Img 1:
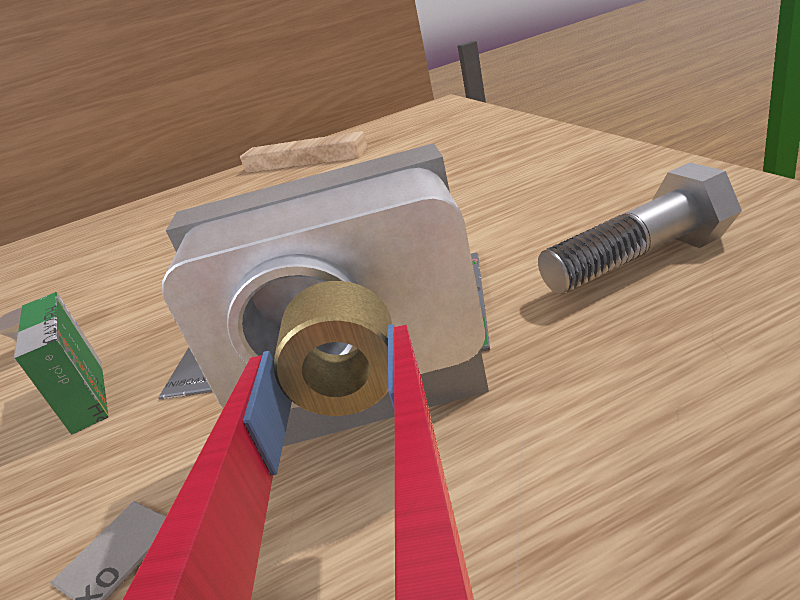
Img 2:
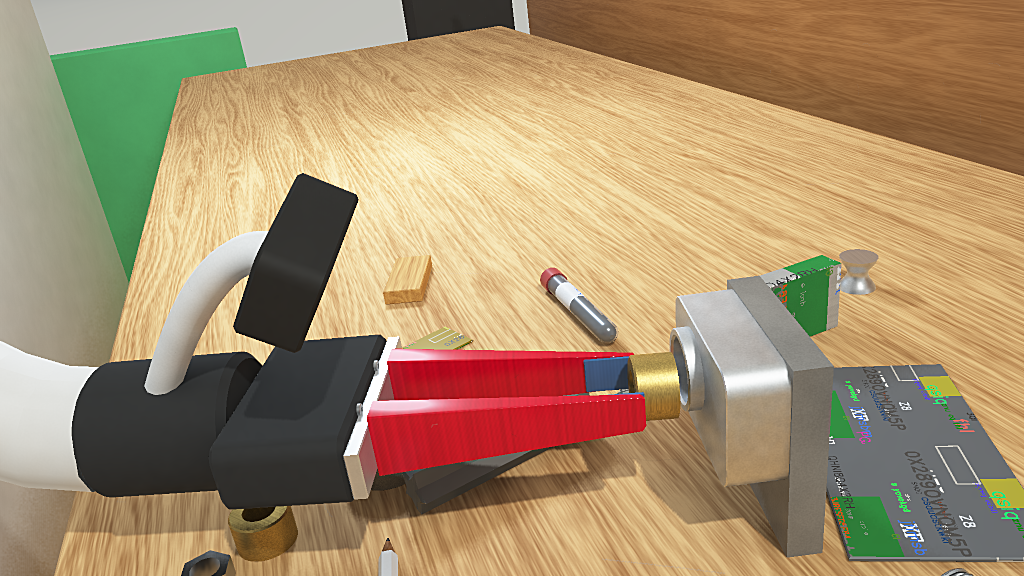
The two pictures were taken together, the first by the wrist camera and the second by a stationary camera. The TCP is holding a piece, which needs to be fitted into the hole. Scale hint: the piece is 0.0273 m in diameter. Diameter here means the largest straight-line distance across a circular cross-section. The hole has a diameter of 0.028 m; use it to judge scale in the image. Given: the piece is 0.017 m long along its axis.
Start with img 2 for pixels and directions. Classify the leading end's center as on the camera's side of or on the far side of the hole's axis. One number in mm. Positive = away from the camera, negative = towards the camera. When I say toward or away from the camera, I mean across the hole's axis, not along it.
-7.7

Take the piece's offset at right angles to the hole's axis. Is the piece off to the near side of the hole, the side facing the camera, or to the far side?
near

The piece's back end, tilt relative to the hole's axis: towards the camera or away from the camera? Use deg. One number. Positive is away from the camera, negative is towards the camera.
0.9

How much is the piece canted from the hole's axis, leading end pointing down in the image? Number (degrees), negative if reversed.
2.7

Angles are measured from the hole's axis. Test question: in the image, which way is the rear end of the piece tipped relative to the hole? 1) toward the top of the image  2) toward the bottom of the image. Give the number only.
1
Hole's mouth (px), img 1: (298, 327)
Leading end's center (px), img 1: (337, 329)
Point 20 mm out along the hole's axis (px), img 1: (296, 375)
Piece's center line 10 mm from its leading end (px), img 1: (336, 352)
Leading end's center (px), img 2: (673, 385)
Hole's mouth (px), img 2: (679, 369)
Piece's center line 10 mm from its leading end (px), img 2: (649, 387)
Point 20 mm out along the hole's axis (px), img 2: (631, 375)
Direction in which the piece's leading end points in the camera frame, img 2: [1.00, -0.08, -0.02]
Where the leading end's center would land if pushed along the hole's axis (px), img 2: (684, 383)
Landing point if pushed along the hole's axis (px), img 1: (336, 320)

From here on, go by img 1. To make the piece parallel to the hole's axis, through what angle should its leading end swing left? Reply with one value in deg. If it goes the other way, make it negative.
2.7
